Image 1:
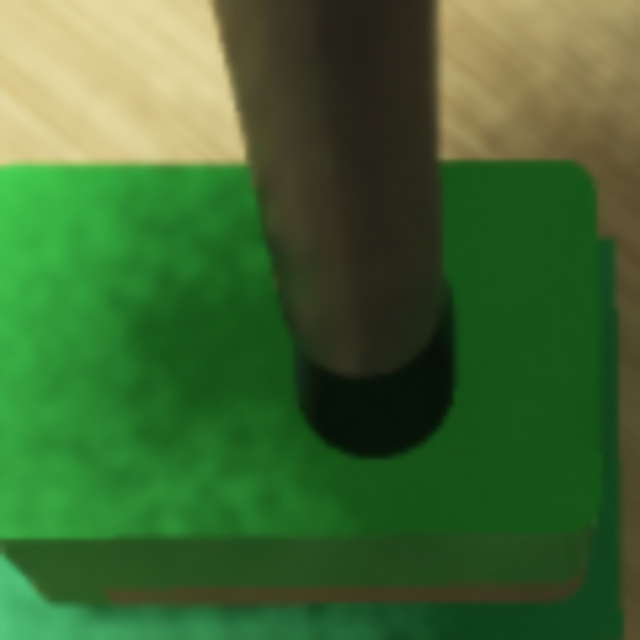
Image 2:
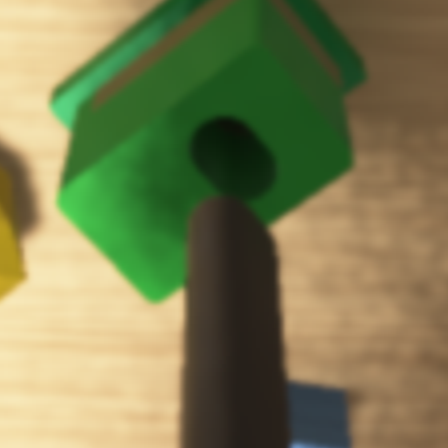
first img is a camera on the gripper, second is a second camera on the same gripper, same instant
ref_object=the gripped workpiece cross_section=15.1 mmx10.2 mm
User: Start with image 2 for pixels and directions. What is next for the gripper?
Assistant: It's lined up and straight, so slide it straight in.
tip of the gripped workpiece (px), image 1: (361,258)
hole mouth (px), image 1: (374,345)
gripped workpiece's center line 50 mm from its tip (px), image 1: (335,29)
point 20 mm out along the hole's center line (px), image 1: (366,283)
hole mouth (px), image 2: (233,159)
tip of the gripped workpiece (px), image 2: (233,238)
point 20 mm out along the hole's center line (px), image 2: (234,216)
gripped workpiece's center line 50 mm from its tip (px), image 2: (235,441)
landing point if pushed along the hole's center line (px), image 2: (232,160)
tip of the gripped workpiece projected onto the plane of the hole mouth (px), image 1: (372,344)
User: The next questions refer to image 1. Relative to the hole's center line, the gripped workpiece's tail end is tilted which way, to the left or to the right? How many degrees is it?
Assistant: 0°
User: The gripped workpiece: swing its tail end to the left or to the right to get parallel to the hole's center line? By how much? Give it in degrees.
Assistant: 0°
